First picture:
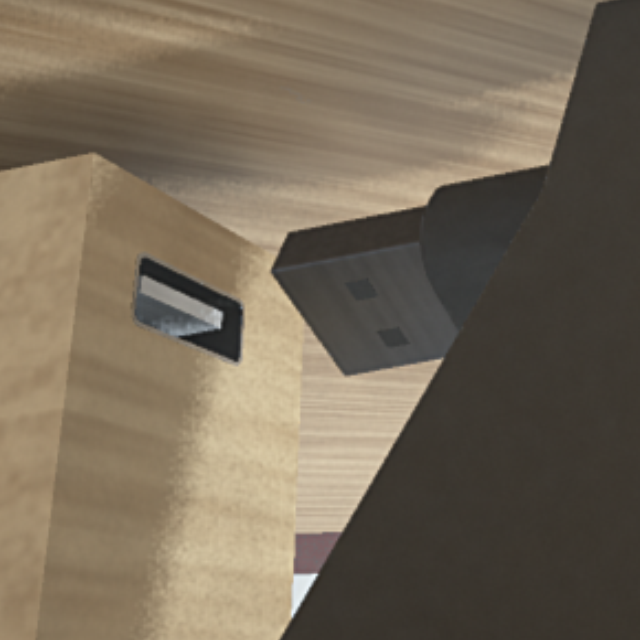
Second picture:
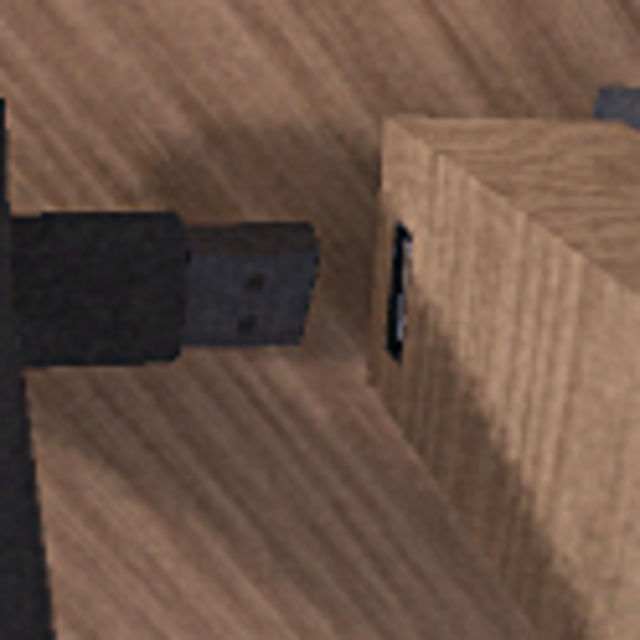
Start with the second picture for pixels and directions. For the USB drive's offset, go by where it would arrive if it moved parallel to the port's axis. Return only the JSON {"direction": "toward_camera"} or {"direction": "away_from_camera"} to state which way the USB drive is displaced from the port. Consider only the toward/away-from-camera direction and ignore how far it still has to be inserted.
{"direction": "toward_camera"}
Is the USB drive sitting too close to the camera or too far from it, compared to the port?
Too close
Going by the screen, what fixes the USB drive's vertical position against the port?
Bring it lower
